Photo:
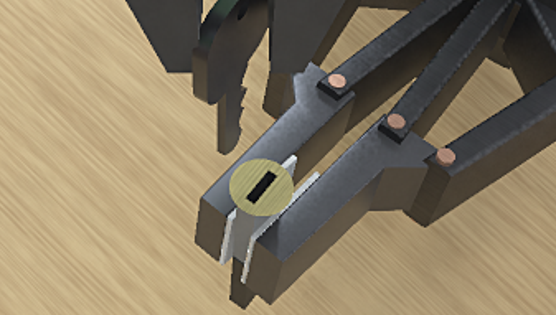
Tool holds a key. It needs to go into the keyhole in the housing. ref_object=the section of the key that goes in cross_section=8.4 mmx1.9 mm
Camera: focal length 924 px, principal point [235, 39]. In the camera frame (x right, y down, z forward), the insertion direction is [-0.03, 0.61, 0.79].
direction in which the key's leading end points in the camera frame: [-0.02, 0.59, 0.81]

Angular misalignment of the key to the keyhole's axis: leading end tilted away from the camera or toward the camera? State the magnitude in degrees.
1.5 deg away

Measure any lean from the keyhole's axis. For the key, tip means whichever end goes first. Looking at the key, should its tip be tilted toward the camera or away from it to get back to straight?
toward
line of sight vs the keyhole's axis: 28.6 deg

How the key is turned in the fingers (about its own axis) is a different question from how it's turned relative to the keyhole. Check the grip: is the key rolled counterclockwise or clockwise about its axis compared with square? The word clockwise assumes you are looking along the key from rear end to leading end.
clockwise
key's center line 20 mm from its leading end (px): [232, 93]
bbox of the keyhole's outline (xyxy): [245, 170, 277, 204]

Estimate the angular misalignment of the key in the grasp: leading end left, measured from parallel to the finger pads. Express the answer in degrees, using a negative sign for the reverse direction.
1.3
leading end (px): [230, 145]

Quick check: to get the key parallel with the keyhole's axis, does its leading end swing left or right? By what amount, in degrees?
0.6 deg left
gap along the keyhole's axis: 1.72 cm
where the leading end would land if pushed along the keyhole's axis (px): [228, 185]

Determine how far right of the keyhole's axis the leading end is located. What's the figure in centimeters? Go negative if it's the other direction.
-0.74

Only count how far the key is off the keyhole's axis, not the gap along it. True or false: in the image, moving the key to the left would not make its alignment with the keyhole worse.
False
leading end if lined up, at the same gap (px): [266, 147]
